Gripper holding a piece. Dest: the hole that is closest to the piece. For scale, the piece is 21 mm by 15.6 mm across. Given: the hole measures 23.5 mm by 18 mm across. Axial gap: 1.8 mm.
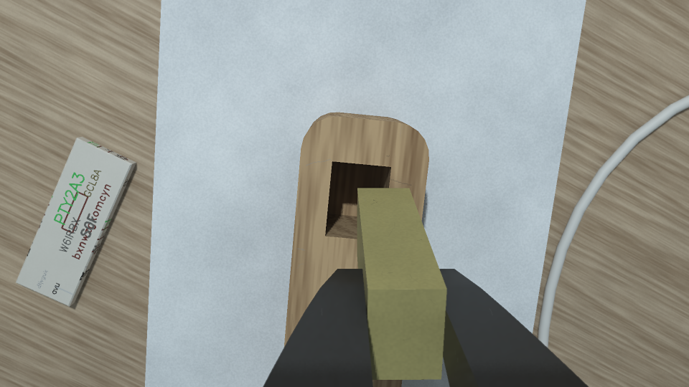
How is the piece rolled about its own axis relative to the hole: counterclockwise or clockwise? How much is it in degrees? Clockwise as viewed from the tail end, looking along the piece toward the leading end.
Counterclockwise, 6°

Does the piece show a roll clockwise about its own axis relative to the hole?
No

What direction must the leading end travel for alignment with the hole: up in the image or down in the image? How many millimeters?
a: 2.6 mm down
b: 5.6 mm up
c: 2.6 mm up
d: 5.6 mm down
b

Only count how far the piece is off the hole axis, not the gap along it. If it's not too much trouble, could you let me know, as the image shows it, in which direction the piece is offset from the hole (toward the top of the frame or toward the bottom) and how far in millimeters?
Toward the bottom of the frame, 5.6 mm

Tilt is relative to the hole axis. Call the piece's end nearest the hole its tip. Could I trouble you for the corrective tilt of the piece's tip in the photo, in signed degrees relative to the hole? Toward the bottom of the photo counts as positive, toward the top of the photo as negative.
+9°

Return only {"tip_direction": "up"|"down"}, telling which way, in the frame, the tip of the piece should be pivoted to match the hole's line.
{"tip_direction": "down"}

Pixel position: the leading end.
[382, 220]

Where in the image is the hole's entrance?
[357, 201]

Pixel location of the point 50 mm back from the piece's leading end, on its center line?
[398, 300]

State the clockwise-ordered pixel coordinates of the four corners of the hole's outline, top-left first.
[332, 161], [391, 166], [382, 241], [325, 236]

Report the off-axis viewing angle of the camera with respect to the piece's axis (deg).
22°

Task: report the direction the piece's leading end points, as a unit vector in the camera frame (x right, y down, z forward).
[-0.01, -0.32, 0.95]

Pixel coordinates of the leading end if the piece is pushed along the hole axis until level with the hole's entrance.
[382, 219]

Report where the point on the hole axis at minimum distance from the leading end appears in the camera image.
[358, 203]
